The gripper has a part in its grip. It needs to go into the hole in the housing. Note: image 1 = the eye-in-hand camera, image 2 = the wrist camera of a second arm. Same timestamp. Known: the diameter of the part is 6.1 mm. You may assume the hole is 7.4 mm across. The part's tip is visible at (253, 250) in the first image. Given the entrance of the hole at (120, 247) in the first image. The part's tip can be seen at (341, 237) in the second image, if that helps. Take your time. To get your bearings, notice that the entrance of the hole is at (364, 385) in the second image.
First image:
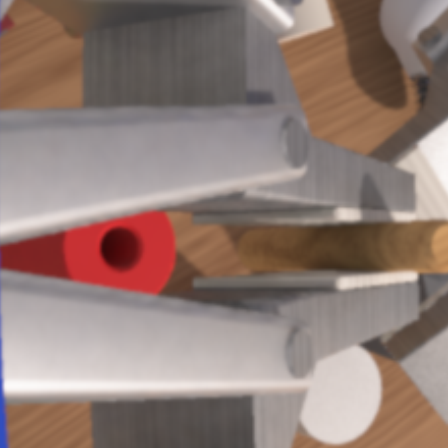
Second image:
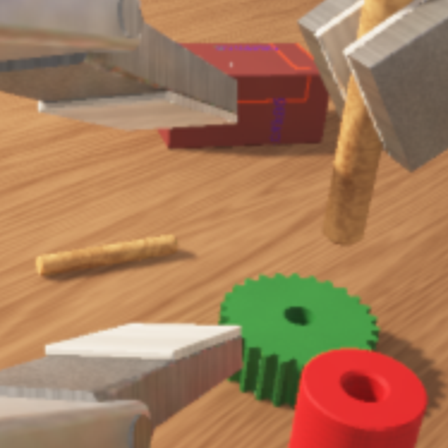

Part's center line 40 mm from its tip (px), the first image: (417, 246)
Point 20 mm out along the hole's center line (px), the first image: (166, 245)
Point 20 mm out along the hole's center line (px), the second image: (387, 287)
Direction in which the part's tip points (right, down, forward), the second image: [-0.08, 0.85, 0.52]
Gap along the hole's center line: 30.0 mm
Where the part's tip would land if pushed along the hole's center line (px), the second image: (311, 392)
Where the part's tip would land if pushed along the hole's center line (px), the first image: (172, 252)
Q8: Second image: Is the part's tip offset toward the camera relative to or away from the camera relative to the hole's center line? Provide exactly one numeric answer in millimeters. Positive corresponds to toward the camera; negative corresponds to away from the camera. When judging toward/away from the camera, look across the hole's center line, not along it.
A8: 5.2
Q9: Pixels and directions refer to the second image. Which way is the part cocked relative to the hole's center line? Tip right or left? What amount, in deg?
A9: 0°
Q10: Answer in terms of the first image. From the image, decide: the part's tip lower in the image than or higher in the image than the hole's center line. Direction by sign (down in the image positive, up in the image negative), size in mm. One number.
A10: 1.1
